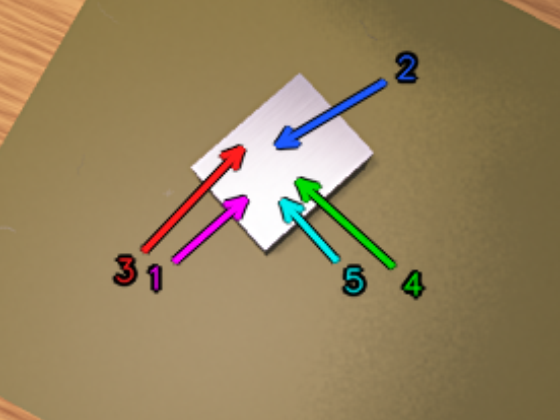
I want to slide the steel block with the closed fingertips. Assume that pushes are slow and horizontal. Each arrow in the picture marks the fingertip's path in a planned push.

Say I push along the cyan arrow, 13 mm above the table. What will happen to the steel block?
It slides, and turns clockwise by about 25° (seen from above).
